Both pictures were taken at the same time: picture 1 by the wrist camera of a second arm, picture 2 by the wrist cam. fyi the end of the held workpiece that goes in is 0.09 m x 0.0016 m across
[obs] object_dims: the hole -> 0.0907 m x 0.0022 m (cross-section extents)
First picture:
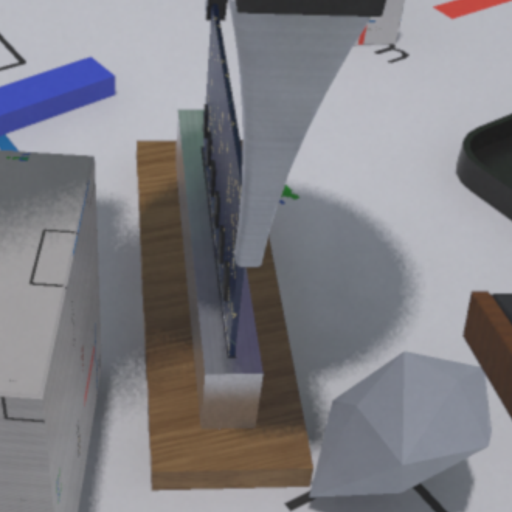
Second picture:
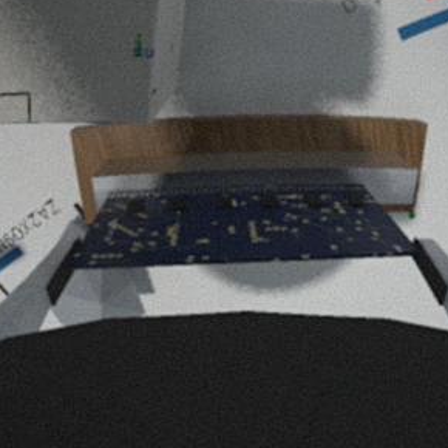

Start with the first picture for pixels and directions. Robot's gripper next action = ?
It's lined up and straight, so guide it straight in.
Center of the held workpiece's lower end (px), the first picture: [216, 239]
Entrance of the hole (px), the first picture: [216, 239]
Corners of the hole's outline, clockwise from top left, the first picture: [200, 149], [207, 149], [235, 353], [226, 353]
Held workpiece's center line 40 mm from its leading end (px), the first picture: [226, 117]
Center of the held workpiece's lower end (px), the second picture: [238, 189]
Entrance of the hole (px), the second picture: [238, 188]
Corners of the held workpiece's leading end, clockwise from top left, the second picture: [115, 193], [357, 185], [357, 189], [116, 197]
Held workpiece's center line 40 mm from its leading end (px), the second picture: [246, 245]
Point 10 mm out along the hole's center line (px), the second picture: [239, 199]
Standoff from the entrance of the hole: 0.2 mm
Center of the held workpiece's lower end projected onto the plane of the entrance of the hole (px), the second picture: [238, 189]
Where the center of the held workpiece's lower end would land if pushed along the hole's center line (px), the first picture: [216, 239]
